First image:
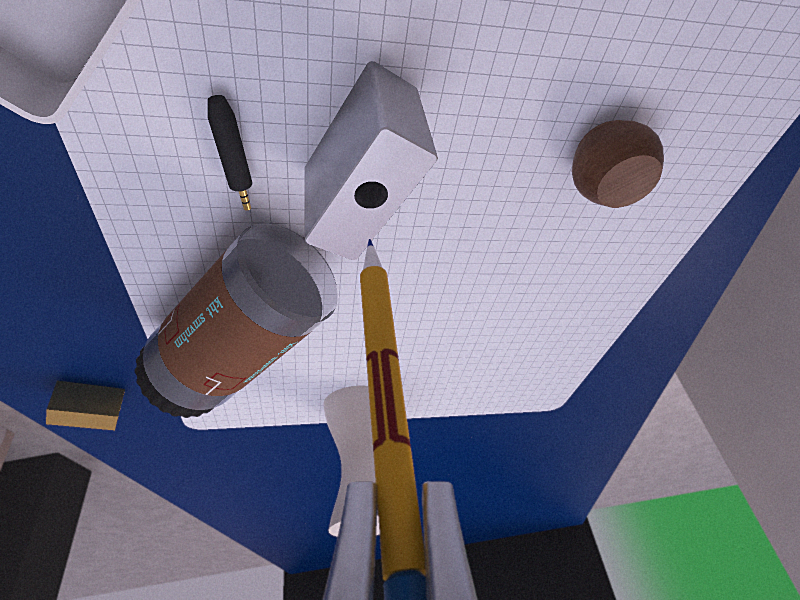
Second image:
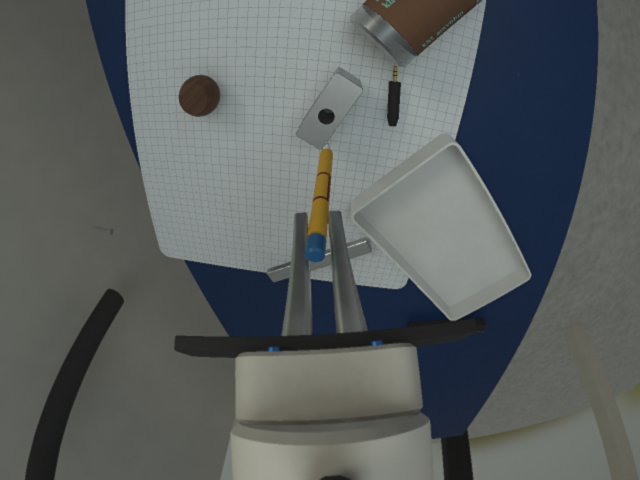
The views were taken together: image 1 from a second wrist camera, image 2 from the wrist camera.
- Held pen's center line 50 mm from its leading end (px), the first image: [384, 374]
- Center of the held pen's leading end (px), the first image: [369, 240]
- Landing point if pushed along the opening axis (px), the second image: [330, 128]
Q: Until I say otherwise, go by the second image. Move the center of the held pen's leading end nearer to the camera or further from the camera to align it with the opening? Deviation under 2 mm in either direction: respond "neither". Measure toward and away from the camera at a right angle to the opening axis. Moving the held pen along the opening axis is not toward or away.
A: Nearer
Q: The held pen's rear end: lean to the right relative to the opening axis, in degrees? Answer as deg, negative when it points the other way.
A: 2
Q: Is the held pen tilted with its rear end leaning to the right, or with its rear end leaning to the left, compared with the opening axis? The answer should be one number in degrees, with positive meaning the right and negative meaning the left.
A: 2
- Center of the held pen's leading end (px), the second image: [327, 143]
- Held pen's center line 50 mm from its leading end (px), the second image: [323, 183]
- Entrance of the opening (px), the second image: [326, 116]
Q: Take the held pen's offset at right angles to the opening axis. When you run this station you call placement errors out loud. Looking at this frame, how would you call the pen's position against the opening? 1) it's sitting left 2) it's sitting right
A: 2
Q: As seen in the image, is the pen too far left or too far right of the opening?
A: Too far right
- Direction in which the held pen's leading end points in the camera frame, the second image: [0.07, -0.67, 0.74]
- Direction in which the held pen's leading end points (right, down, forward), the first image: [-0.11, -0.71, 0.69]
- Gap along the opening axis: 33.4 mm
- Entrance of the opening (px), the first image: [371, 195]
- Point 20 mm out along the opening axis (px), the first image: [376, 232]
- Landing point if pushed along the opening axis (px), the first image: [361, 173]
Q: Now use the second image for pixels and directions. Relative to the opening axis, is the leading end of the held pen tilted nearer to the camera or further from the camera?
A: Nearer
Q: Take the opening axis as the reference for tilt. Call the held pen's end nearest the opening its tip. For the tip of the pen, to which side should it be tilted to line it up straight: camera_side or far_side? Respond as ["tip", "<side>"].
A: ["tip", "far_side"]
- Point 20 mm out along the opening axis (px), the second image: [324, 123]
